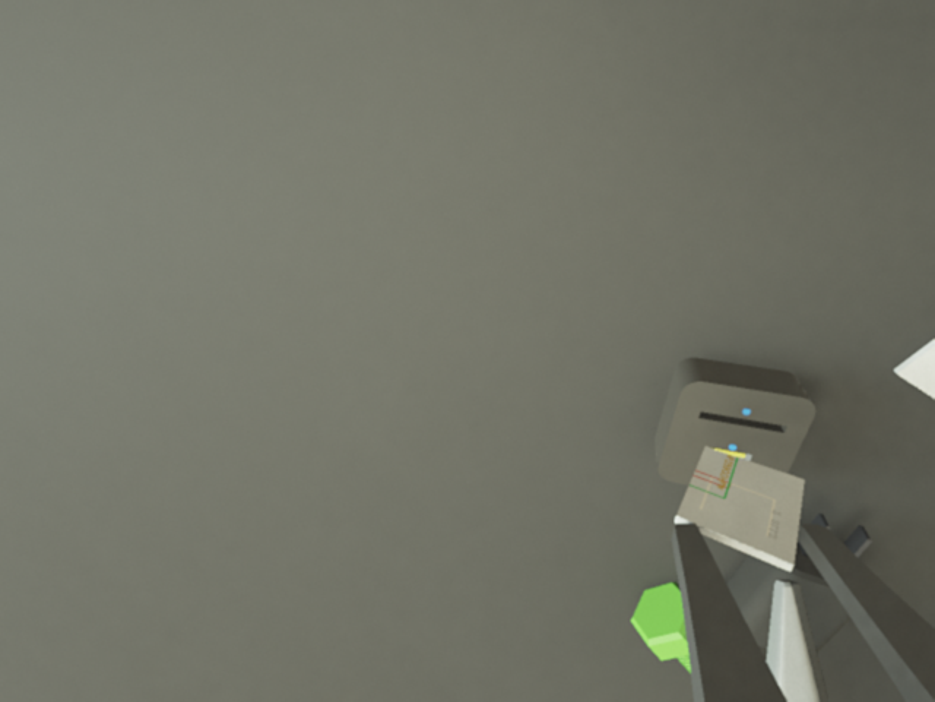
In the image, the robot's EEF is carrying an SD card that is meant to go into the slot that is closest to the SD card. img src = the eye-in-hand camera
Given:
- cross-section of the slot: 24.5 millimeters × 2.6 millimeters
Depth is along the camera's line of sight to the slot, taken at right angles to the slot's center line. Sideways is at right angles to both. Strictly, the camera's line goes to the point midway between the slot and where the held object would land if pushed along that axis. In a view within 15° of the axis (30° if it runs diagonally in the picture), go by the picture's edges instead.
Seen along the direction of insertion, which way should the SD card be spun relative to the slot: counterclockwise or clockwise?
It should be spun clockwise.
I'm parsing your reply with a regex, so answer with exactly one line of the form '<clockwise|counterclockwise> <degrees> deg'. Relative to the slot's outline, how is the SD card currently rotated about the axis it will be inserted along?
counterclockwise 3 deg
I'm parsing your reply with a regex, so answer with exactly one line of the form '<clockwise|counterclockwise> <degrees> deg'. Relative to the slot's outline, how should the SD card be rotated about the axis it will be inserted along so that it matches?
clockwise 3 deg
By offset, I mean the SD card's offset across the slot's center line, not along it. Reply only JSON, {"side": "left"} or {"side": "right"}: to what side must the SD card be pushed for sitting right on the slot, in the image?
{"side": "right"}
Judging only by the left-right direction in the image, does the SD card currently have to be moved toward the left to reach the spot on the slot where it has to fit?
No
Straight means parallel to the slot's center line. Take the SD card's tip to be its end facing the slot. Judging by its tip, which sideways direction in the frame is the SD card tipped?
Right
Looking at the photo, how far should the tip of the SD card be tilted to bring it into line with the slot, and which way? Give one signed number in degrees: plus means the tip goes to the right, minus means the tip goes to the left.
-17°
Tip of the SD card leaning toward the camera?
No
